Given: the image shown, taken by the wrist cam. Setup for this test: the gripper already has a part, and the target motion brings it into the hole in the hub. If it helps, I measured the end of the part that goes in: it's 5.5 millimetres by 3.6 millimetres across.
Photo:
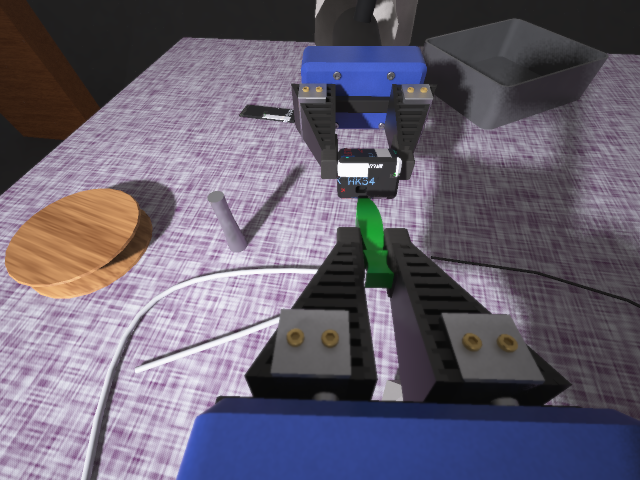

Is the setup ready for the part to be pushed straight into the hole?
Yes. It's lined up and straight, so slide it straight in.
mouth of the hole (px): (361, 189)
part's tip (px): (362, 198)
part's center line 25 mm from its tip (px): (367, 224)
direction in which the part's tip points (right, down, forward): [0.02, -0.57, 0.82]
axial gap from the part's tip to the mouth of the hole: 10.5 mm
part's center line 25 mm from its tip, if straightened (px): (367, 224)
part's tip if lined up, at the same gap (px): (362, 198)
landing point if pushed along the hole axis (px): (361, 189)
